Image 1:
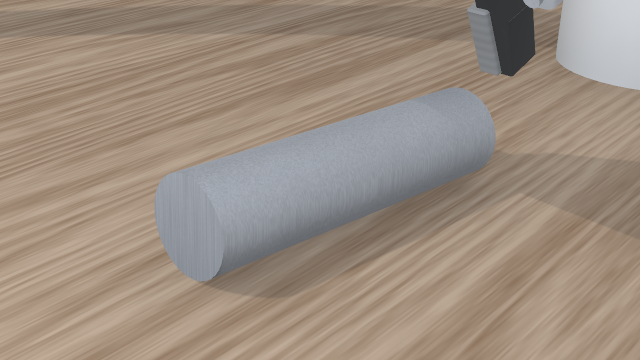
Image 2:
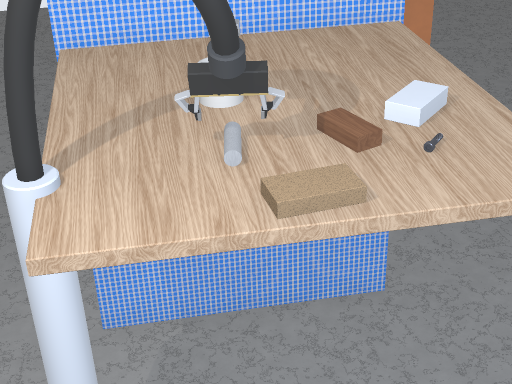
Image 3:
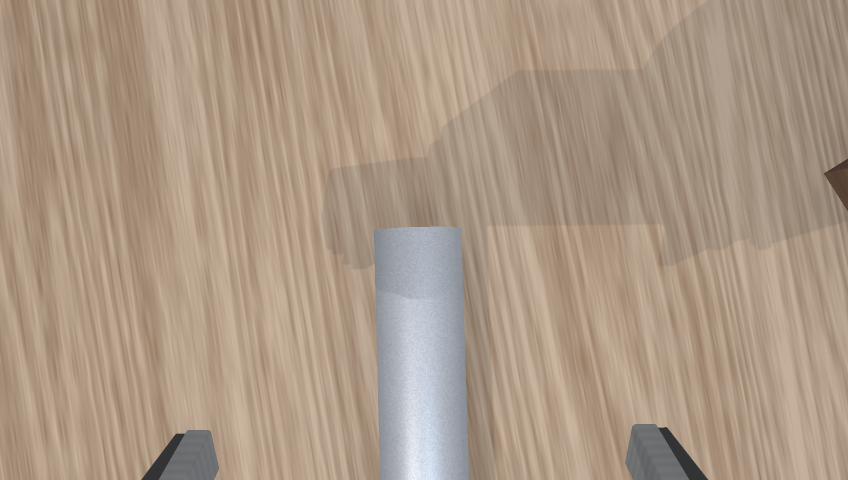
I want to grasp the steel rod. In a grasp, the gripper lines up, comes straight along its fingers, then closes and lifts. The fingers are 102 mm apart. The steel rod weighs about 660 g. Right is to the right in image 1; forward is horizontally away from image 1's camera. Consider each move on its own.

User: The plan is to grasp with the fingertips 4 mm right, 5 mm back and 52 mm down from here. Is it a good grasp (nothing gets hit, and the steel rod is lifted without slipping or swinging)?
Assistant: Yes

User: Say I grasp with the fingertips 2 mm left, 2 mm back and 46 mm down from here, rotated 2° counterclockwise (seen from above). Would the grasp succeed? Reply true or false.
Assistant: true

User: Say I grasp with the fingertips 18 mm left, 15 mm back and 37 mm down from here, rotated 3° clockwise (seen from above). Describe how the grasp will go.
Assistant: It slips out of the fingers as they lift.

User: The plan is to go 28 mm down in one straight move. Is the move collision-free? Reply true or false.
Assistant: true

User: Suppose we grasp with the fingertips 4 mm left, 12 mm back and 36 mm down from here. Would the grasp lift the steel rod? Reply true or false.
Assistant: false

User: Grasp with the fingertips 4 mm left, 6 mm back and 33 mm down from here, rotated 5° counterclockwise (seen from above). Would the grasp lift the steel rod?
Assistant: No

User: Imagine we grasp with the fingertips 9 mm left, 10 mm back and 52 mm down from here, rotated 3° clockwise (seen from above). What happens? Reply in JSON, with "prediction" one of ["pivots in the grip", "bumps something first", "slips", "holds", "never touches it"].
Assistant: {"prediction": "holds"}

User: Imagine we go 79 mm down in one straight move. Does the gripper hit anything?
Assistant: Yes.

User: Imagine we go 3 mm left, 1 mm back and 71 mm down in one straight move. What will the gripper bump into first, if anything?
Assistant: The table

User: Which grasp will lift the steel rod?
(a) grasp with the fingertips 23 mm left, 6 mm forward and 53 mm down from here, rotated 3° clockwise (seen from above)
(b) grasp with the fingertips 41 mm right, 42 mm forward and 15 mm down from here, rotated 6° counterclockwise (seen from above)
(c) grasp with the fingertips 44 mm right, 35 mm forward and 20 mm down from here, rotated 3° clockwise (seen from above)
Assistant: (a)
